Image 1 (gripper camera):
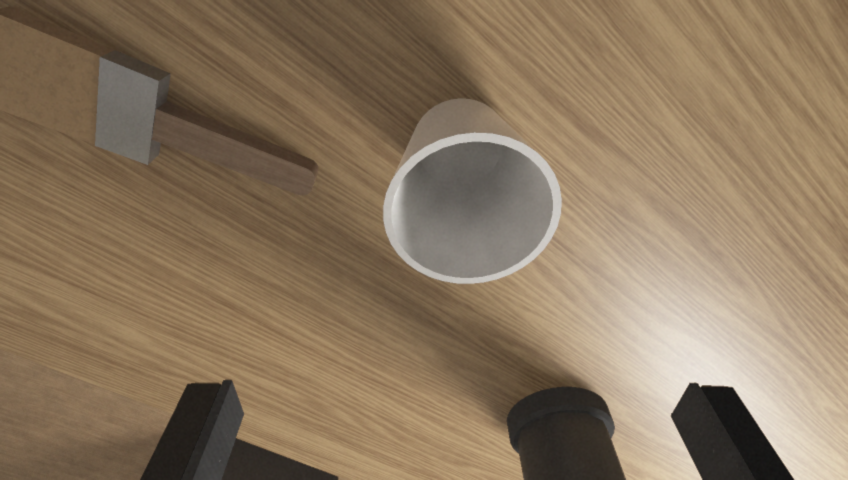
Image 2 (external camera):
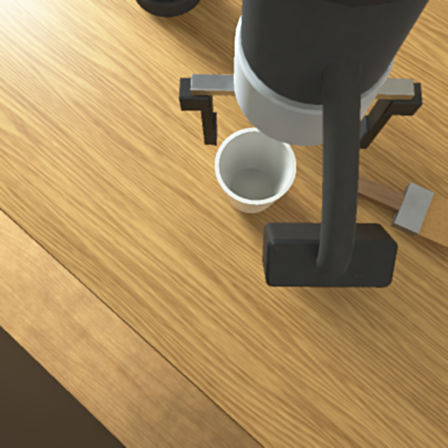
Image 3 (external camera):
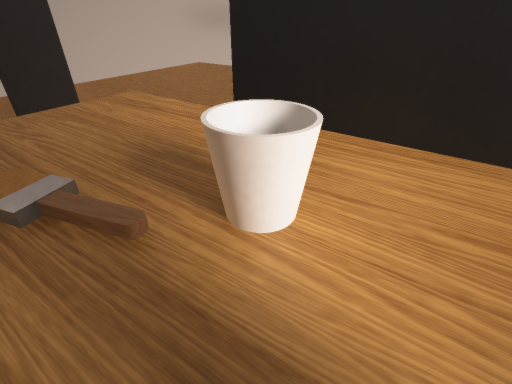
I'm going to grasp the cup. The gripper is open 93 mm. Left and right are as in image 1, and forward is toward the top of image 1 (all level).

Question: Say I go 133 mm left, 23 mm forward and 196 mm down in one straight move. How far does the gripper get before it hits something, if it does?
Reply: About 199 mm
